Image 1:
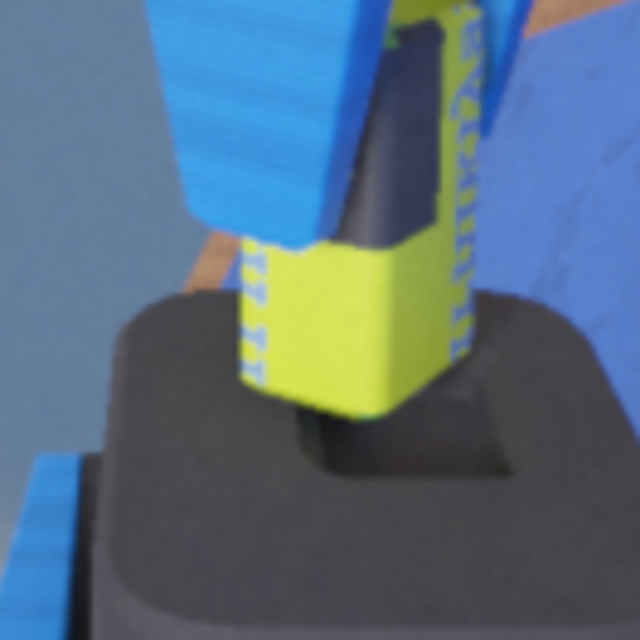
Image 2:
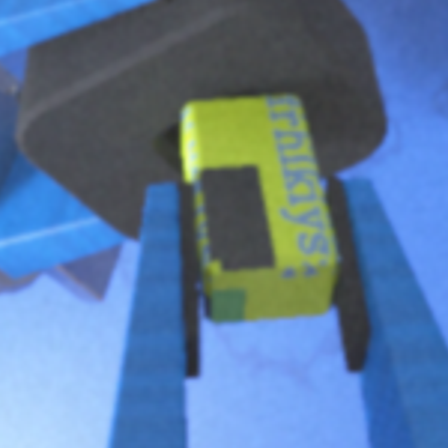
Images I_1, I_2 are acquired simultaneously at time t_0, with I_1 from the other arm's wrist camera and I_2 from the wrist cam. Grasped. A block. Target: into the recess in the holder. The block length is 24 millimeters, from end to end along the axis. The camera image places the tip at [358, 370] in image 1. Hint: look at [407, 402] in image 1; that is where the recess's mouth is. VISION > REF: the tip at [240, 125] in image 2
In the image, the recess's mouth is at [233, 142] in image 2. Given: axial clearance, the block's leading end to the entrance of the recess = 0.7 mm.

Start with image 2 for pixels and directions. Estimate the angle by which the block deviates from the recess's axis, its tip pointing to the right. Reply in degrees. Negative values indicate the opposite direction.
-4
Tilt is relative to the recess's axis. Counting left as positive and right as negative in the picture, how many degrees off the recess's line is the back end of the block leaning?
-4°
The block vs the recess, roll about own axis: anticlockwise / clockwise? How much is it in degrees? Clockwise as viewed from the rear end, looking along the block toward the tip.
35 deg clockwise
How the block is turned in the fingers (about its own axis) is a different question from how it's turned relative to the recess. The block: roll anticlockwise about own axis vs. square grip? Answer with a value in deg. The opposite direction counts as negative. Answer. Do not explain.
0
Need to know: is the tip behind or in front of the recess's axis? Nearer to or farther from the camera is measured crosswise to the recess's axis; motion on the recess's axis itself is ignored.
in front
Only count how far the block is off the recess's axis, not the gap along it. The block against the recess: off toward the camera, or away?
toward the camera
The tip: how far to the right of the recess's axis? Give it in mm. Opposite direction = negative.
1
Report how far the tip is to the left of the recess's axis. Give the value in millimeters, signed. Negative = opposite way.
-1
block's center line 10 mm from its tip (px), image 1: [362, 224]
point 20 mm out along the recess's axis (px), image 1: [420, 105]
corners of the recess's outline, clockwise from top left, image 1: [311, 348], [477, 348], [518, 464], [328, 464]
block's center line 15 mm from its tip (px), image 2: [258, 223]
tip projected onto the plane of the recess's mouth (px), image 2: [240, 120]
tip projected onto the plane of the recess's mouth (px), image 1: [358, 380]
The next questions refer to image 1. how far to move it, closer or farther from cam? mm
closer, 3 mm
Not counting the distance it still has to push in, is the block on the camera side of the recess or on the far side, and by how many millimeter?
On the far side, 3 mm.
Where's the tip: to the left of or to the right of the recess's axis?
left
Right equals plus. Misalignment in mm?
-3 mm
